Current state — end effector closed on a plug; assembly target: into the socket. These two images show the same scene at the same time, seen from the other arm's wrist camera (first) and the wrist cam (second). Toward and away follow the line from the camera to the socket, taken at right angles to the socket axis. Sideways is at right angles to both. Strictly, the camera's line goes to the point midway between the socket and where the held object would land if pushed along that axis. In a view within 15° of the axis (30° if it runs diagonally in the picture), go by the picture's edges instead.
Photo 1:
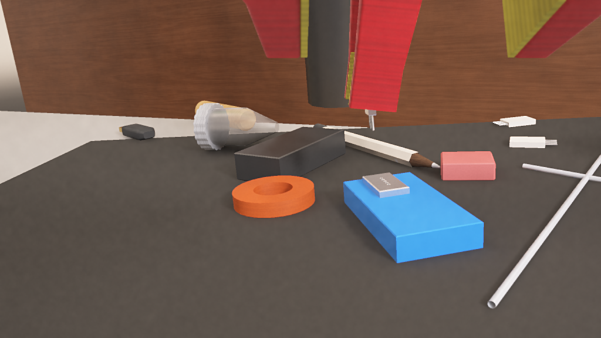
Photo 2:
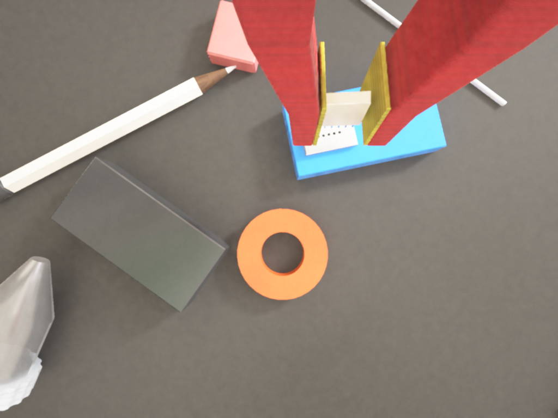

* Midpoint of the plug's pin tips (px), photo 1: [372, 129]
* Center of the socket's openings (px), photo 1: [384, 181]
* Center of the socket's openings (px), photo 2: [328, 134]
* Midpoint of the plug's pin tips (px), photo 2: [338, 126]
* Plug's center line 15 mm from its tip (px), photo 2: [342, 113]
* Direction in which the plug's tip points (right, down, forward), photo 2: [0.12, 0.02, 0.99]
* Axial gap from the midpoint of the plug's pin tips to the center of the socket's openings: 26 mm
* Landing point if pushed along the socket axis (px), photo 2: [327, 144]
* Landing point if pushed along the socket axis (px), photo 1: [374, 181]
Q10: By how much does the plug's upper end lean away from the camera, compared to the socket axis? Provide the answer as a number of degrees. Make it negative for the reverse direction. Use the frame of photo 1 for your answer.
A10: 7
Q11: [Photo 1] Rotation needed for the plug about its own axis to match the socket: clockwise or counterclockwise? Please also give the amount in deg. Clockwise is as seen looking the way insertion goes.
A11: 12 deg counterclockwise
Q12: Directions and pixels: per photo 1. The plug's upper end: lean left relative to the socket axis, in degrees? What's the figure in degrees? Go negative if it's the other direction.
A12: 3
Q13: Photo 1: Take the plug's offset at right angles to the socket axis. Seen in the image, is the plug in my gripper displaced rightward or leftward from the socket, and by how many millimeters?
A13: Leftward, 5 mm
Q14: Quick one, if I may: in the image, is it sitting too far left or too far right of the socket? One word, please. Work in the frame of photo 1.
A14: left
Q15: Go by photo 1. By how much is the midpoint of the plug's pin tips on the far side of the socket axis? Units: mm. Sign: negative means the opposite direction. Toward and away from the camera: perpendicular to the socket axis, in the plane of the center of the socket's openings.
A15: 0
